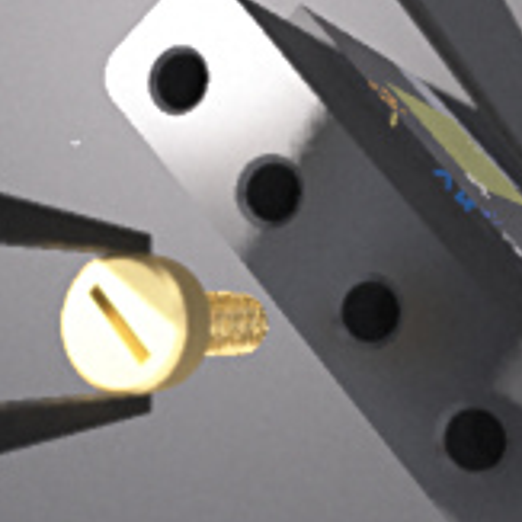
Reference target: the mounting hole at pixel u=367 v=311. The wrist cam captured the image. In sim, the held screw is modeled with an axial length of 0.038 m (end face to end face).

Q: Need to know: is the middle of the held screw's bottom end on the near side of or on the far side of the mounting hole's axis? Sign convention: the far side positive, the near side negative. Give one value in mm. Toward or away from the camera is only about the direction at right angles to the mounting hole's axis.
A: +13.4
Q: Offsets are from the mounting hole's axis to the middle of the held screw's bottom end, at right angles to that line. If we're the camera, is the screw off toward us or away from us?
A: away from us
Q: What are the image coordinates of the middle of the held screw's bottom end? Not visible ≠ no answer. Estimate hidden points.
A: (241, 323)
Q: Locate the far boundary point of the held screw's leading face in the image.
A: (214, 323)
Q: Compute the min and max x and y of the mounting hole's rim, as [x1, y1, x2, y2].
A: [338, 280, 397, 342]
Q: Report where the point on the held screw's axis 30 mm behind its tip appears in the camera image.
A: (148, 323)
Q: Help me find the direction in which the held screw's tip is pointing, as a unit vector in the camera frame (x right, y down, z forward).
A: [0.42, 0.00, 0.91]
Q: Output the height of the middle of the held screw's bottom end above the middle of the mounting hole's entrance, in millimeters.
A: 22.7 mm
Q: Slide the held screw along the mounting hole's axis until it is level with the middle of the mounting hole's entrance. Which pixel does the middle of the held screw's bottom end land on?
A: (295, 323)
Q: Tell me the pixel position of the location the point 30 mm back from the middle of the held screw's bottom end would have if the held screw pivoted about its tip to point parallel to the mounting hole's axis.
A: (148, 323)
